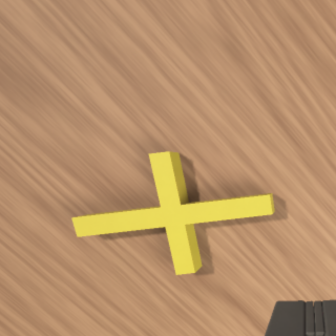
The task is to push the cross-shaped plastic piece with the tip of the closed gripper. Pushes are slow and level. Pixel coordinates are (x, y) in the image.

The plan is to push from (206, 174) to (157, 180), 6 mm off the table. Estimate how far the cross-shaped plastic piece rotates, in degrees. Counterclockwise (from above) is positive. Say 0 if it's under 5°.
25

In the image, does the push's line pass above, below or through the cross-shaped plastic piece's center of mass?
Above it

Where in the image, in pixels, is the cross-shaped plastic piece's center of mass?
(177, 214)

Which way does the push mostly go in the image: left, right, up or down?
left
